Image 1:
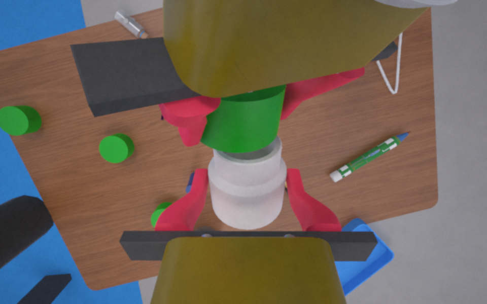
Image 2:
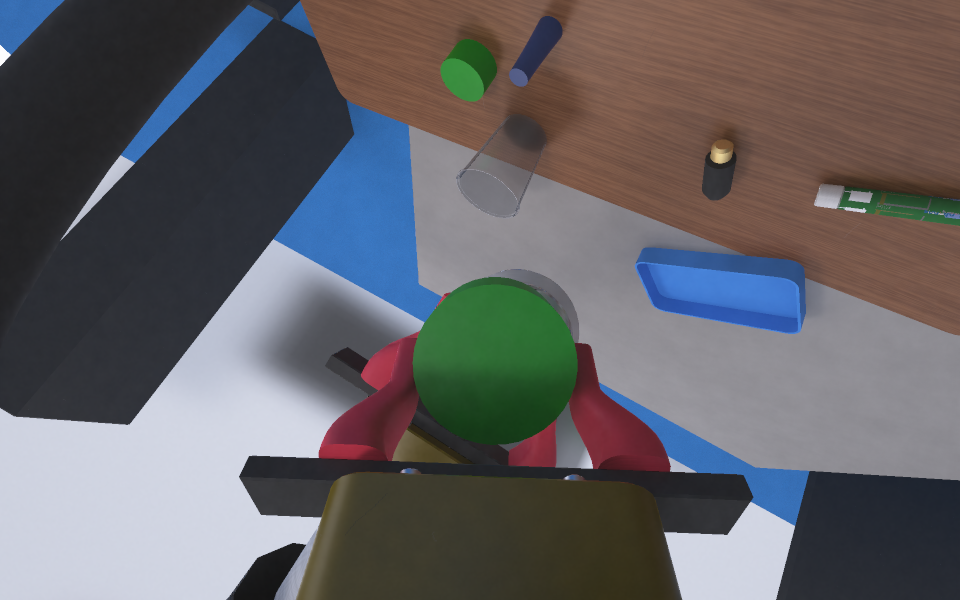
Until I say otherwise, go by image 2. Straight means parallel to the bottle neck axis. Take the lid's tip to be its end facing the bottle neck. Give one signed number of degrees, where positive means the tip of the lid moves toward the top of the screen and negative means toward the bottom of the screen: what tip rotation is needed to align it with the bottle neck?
-3

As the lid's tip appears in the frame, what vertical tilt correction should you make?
Tip tilted down

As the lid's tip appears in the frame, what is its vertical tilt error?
Tip tilted up

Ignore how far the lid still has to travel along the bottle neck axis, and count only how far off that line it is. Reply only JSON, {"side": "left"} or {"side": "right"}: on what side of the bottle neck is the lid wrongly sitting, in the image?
{"side": "left"}

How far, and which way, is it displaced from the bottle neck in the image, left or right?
7 mm left

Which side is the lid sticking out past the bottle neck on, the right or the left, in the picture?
left

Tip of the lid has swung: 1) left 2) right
1
